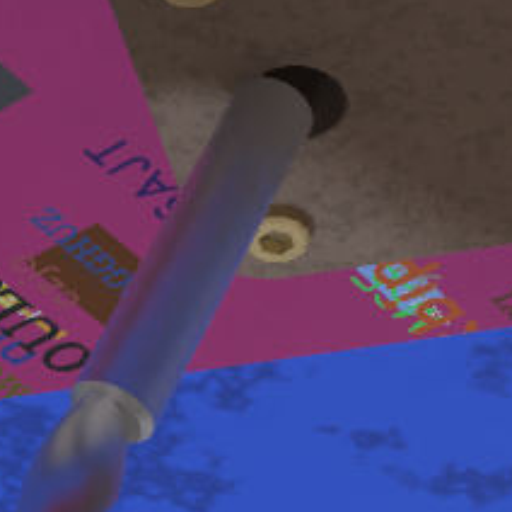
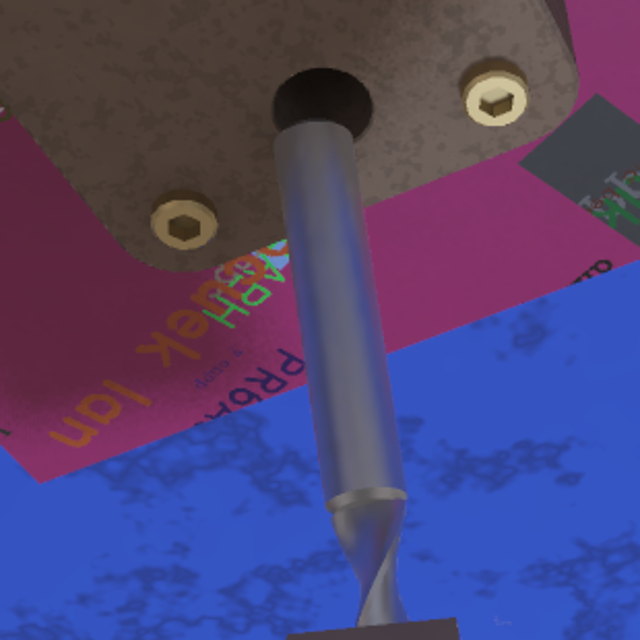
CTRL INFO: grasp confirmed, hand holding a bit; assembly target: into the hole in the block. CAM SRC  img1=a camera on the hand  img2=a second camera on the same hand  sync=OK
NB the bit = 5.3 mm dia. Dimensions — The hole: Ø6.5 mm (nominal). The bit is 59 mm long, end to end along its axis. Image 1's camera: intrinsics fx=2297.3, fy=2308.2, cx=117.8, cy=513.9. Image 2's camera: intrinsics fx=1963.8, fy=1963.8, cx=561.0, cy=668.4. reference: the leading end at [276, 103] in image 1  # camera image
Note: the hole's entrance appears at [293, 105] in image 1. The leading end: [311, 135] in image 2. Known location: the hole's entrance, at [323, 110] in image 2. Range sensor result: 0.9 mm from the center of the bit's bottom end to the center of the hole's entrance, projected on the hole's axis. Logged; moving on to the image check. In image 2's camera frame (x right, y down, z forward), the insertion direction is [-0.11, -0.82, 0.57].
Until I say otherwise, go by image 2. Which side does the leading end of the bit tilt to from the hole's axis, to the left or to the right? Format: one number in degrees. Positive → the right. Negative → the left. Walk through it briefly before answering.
Leading end at [311, 135]
30 mm back along its center line: [376, 565]
If it were straight, that would be at [334, 481]
The difference has a component of 37.0 px to the right
At about 16.8 px/mm, that's 37.0 / 16.8 = 2.2 mm
Its back end leans asin(2.2 / 30) = 4° that way, so its leading end points to the left
Answer: -4

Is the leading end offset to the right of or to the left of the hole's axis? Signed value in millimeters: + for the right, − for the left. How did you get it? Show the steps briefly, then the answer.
Leading end at [311, 135], hole at [323, 110]
Gap along the axis ≈ 0.9 mm
Pushed straight in, it lands at [311, 126]
Its miss has a component of 13.0 px to the left
Scale that way ≈ 15.25 px/mm
Offset = 13.0 / 15.25 = 0.9 mm
Answer: -0.9

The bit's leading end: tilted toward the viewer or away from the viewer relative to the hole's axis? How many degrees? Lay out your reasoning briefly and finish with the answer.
If it were straight, the bit would be seen about 40° from end-on
It's seen about 60° from end-on
Its back end leans 60 - 40 = 20° away from the viewer, so its leading end points toward the viewer
Answer: 20° toward

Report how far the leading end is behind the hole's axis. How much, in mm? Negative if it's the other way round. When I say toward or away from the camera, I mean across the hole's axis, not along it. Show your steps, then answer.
Image 2: leading end at [311, 135], hole at [323, 110]
Image 1: leading end at [276, 103], hole at [293, 105]
Let g be the gap along the axis, d the offset away from image 2's camera, and s the offset to the right in image 2
s ≈ -0.9 mm
In image 2 it looks 1.6 mm out along the axis: 0.63 g + 0.78 d = 1.6
In image 1 it looks -0.1 mm out along the axis: 0.71 g - 0.15 d + 0.69 s = -0.1
Solving: g = 1.0 mm, d = 1.2 mm
Answer: 1.2
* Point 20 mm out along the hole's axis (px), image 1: [293, 355]
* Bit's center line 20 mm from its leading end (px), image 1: [151, 337]
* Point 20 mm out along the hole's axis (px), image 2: [338, 328]
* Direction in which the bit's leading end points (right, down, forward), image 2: [-0.16, -0.96, 0.24]
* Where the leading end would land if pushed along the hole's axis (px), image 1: [276, 93]
